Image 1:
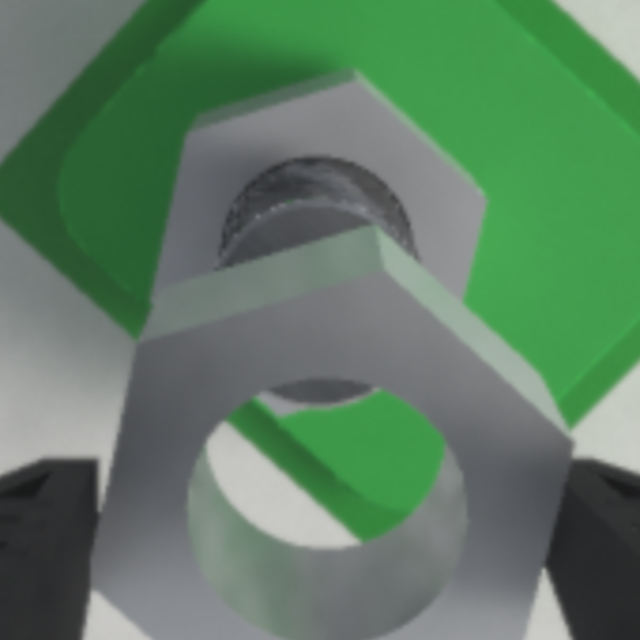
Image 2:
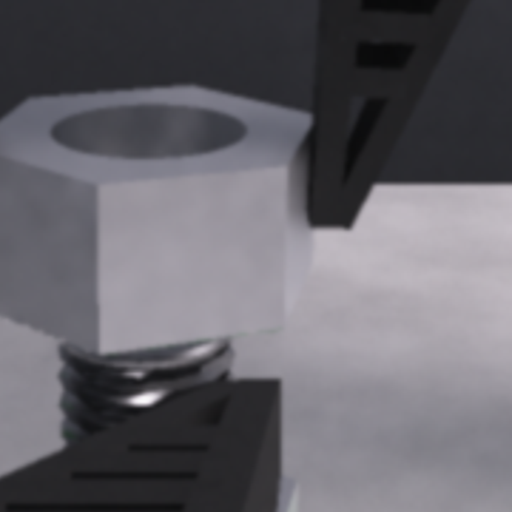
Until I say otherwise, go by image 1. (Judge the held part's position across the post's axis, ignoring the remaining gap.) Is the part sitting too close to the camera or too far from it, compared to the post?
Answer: Too far
